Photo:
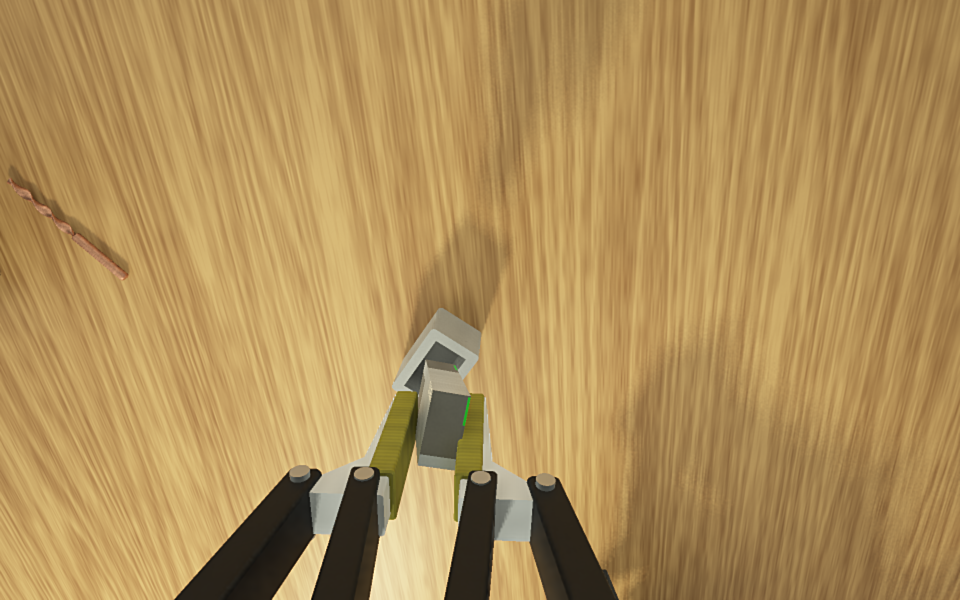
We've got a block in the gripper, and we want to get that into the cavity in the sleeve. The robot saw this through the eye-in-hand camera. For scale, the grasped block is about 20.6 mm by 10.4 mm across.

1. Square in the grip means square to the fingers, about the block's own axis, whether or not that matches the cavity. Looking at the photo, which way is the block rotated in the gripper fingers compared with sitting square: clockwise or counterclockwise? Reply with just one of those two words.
clockwise

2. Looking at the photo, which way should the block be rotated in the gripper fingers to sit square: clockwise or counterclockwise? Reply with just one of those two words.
counterclockwise

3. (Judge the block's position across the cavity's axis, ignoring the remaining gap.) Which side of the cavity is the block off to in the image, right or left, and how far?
Right, 1.8 mm

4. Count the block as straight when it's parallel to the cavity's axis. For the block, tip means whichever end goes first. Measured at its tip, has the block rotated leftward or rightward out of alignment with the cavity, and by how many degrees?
Leftward, 7°

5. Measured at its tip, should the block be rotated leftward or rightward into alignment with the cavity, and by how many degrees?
Rightward, 7°

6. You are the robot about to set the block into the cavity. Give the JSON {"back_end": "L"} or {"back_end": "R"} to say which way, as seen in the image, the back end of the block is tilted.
{"back_end": "R"}

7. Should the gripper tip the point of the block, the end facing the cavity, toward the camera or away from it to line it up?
Toward the camera

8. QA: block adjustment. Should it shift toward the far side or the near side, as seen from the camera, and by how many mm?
Far side, 1.7 mm

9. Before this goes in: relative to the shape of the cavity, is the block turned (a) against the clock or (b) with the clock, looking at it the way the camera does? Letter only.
a
